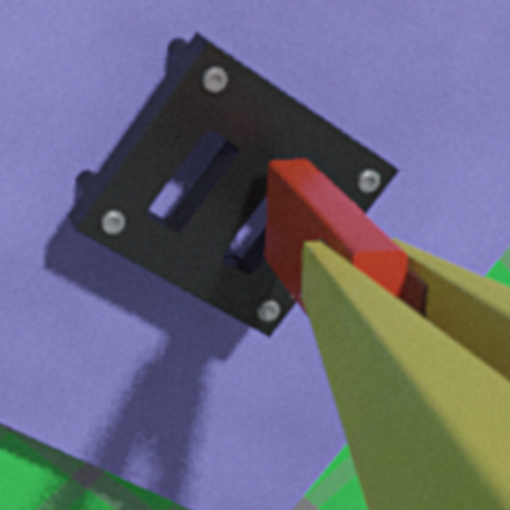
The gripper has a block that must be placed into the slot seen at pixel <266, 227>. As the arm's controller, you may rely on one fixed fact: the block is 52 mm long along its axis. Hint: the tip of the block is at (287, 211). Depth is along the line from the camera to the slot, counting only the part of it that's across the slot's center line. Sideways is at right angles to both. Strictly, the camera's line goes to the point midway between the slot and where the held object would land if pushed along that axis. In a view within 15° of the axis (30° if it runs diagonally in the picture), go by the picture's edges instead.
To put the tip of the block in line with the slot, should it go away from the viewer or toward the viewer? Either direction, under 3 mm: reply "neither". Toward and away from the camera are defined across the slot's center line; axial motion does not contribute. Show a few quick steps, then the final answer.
Tip at (287, 211), slot at (266, 227)
Gap along the axis ≈ 8.1 mm
Pushed straight in, it lands at (271, 195)
Its miss has a component of 20.1 px toward the viewer
Scale that way ≈ 4.09 px/mm
Offset = 20.1 / 4.09 = 4.9 mm
Final answer: away
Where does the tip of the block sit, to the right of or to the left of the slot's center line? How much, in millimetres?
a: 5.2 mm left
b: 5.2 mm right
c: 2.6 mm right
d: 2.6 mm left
b
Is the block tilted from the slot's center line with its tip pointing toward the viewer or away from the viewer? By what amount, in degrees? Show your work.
If it were straight, the block would be seen about 34° from end-on
It's seen about 24° from end-on
Its rear end leans 34 - 24 = 10° toward the viewer, so its tip points away from the viewer
Final answer: 10° away
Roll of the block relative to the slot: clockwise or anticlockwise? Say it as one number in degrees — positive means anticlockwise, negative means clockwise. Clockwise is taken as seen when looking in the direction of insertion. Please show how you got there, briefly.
Across its tip, its midline runs from (266, 211) to (307, 210)
Matched to the slot, that would run from (270, 200) to (303, 221)
So it's rolled about 35° anticlockwise
Final answer: +35
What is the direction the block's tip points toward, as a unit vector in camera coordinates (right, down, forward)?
[-0.05, -0.30, 0.95]
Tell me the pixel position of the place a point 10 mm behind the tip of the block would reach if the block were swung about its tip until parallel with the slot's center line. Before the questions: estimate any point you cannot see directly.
(308, 232)
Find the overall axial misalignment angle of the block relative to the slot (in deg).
11
